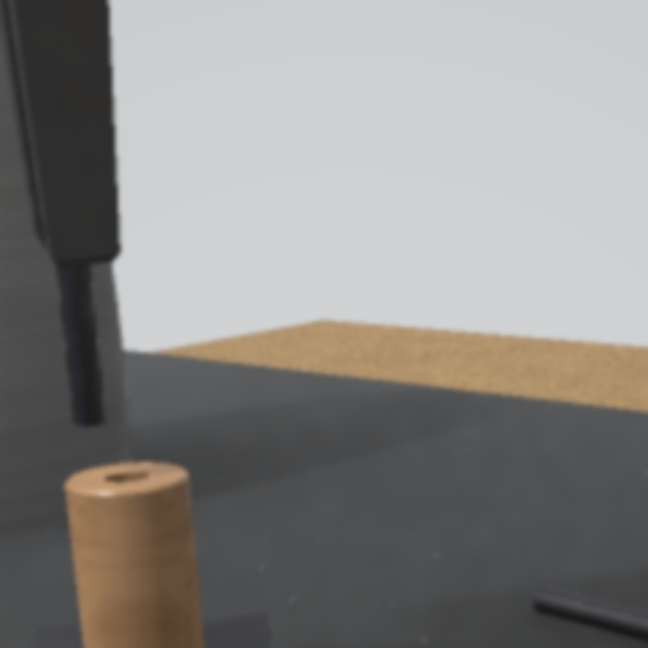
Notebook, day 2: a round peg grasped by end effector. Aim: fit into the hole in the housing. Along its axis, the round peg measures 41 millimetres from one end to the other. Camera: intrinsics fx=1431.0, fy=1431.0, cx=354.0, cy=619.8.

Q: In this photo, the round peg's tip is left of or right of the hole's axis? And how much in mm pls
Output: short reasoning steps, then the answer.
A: Tip at (89, 420), hole at (126, 476)
Gap along the axis ≈ 7.9 mm
Pushed straight in, it lands at (96, 480)
Its miss has a component of 30.7 px left
Scale that way ≈ 7.68 px/mm
Offset = 30.7 / 7.68 = 4.0 mm
Answer: 4.0 mm left
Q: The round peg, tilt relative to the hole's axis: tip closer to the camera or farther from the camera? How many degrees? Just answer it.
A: 11° farther
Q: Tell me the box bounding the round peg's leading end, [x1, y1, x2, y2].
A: [72, 414, 106, 427]
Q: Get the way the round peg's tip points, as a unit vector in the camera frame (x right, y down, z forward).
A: [0.01, 0.86, 0.50]
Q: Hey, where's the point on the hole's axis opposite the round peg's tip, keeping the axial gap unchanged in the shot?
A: (120, 417)
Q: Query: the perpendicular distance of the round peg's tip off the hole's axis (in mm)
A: 4.0
